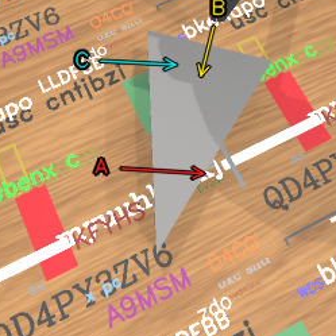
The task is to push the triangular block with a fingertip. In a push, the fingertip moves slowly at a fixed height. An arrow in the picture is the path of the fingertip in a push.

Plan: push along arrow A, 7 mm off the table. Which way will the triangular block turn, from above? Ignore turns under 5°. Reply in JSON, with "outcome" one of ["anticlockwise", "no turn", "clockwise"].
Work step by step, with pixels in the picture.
The push goes from (121, 168) to (203, 173).
In the picture, it goes mostly right.
The center of mass is at (188, 120). Projected to the push's height, it's at (186, 127).
The push's line passes below the center of mass.
Pushing right, below the center of mass, turns it counterclockwise.
Answer: {"outcome": "anticlockwise"}
